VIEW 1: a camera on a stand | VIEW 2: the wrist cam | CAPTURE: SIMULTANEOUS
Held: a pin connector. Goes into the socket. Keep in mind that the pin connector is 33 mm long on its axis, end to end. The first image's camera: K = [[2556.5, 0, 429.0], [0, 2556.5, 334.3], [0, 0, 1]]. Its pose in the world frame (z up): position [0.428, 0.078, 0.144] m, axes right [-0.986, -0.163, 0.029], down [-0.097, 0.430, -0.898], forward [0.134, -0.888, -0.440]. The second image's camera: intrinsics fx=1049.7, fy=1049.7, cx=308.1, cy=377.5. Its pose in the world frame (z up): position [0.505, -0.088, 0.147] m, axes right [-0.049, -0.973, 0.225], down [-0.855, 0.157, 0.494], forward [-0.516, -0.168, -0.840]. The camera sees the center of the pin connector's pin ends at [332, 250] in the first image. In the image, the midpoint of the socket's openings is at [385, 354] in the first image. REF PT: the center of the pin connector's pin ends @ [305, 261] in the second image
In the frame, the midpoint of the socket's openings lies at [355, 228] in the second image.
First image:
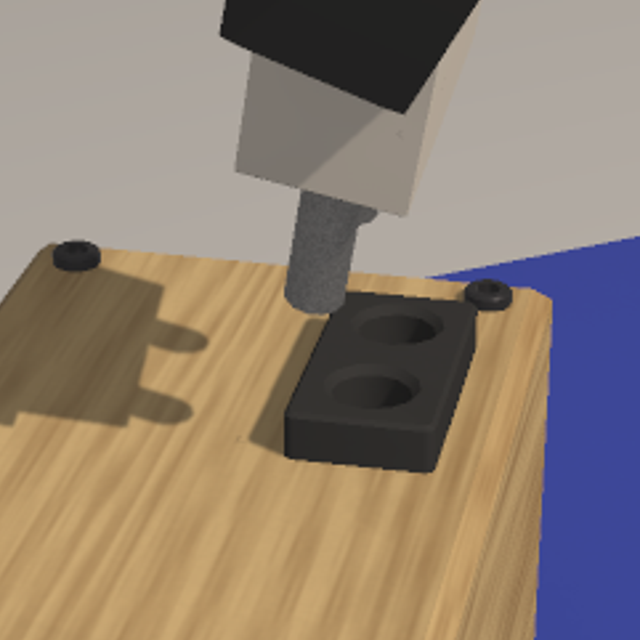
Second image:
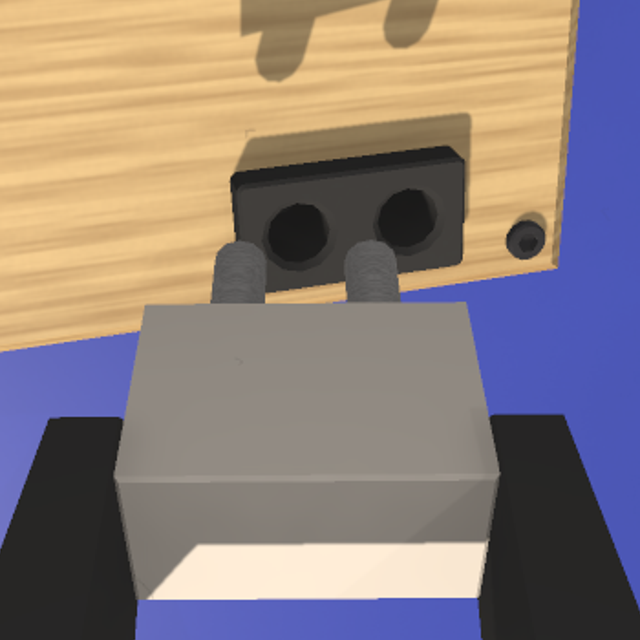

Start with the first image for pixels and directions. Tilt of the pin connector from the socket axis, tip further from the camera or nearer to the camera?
Further
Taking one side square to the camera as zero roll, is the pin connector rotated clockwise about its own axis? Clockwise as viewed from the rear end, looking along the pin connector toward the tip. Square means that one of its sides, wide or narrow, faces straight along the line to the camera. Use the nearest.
Yes
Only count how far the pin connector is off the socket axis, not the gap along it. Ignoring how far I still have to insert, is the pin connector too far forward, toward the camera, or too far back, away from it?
It's too far forward.
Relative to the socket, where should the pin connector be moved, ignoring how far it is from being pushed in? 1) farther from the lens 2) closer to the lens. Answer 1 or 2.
1
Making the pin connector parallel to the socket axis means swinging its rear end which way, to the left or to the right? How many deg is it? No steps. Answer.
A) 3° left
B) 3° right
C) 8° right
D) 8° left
D
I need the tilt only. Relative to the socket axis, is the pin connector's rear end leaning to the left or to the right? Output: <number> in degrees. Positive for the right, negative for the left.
8
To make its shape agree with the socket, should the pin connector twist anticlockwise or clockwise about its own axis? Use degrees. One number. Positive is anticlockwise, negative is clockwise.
1
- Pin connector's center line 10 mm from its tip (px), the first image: [350, 151]
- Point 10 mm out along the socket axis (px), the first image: [387, 246]
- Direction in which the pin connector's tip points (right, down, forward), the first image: [-0.17, 0.75, 0.64]
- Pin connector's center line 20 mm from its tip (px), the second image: [306, 409]
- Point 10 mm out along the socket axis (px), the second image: [382, 266]
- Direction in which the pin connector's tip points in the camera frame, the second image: [-0.01, -0.66, 0.75]
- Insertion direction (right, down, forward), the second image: [-0.22, -0.49, 0.84]
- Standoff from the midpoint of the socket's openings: 13 mm
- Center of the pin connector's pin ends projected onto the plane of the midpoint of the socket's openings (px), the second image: [277, 211]
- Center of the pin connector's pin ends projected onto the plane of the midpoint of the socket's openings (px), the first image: [330, 394]
